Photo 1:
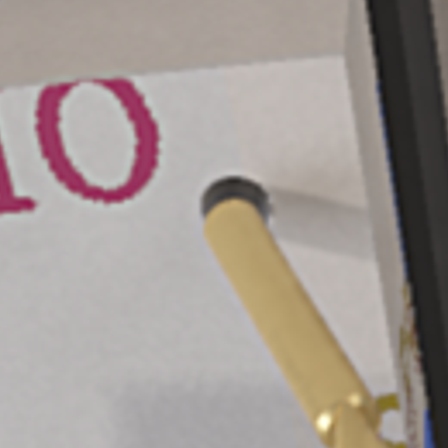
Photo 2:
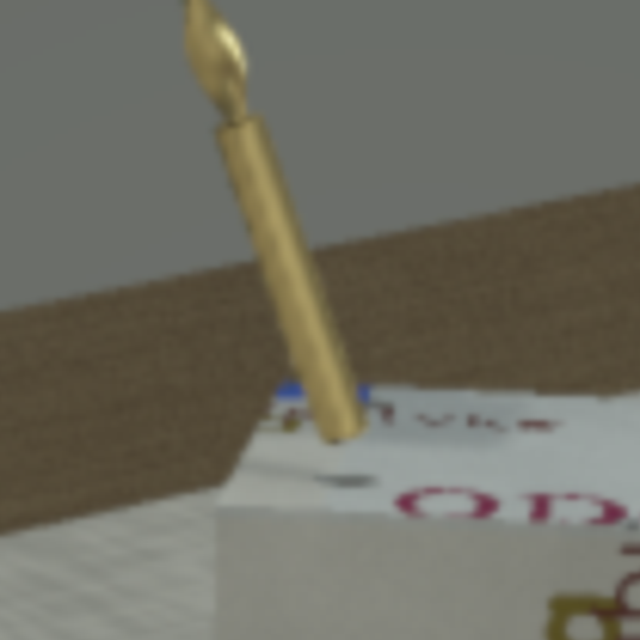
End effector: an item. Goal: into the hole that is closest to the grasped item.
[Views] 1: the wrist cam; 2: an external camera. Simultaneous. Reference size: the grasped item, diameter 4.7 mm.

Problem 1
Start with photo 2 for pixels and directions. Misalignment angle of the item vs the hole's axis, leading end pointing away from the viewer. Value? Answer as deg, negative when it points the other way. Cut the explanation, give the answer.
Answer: -3

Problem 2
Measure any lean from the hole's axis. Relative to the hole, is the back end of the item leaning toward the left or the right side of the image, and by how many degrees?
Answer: Toward the left side, 21 degrees

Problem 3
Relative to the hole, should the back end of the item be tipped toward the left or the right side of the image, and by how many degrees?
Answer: Toward the right side, 21 degrees

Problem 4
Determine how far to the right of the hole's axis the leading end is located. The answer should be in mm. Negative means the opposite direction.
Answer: 0

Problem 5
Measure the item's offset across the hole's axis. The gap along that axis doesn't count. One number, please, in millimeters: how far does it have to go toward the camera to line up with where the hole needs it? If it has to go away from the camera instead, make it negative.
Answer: -1 mm

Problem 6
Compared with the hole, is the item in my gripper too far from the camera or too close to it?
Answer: It's too close to the camera.
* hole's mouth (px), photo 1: (236, 208)
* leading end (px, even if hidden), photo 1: (230, 224)
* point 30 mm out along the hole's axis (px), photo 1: (201, 427)
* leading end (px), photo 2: (346, 437)
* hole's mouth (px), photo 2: (346, 479)
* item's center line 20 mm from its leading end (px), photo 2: (273, 226)
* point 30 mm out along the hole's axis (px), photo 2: (356, 147)
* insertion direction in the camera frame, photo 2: [-0.04, 0.94, 0.33]
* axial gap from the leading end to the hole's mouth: 4 mm
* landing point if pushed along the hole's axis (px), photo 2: (345, 481)
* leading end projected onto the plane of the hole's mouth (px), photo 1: (234, 198)
